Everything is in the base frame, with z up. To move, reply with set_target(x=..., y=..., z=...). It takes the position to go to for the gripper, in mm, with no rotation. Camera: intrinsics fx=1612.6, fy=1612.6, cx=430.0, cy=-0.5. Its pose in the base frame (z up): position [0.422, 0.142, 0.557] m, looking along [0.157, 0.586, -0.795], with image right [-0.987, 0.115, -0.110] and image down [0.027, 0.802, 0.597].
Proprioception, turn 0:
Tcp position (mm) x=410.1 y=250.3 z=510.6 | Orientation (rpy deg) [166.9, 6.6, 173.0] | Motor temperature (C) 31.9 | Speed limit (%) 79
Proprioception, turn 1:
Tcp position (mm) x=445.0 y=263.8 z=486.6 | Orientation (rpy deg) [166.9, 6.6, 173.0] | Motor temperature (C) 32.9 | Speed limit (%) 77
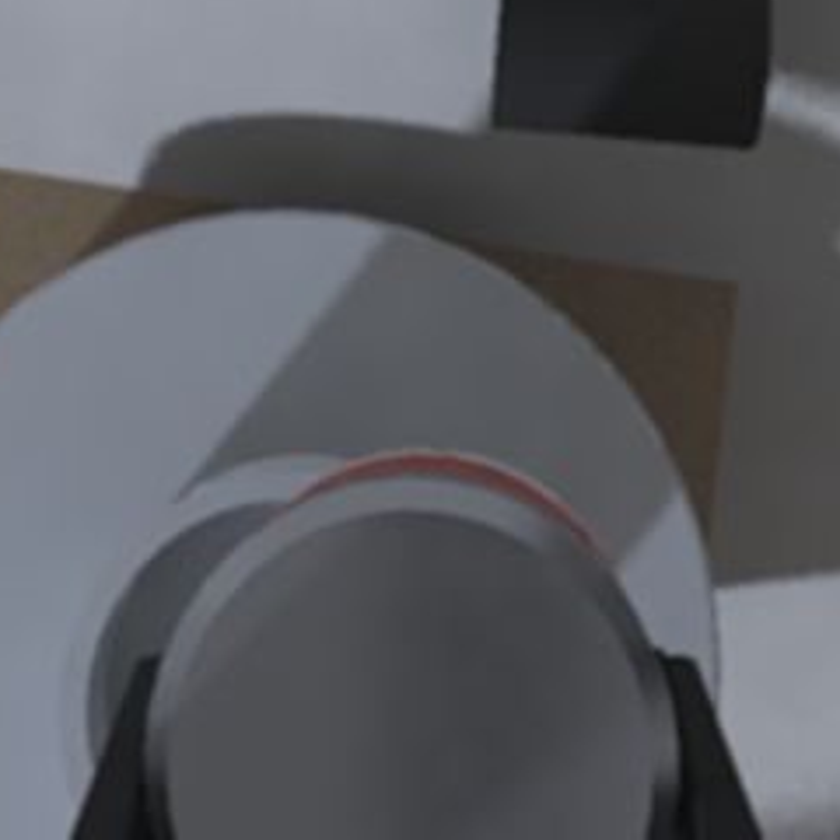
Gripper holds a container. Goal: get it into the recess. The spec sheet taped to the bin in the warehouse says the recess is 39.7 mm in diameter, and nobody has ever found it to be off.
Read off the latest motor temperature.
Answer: 32.9 C
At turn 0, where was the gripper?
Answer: x=410.1 y=250.3 z=510.6
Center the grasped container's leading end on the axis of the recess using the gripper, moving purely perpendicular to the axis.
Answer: set_target(x=459.2, y=266.7, z=493.5)
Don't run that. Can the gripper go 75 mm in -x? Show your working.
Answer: Now at x=445.0 y=263.8 z=486.6
Move by x=-75.0 y=0.0 z=0.0
x: 445.0 - 75.0 = 370.0
y: 263.8 + 0.0 = 263.8
z: 486.6 + 0.0 = 486.6
So: set_target(x=370.0, y=263.8, z=486.6)
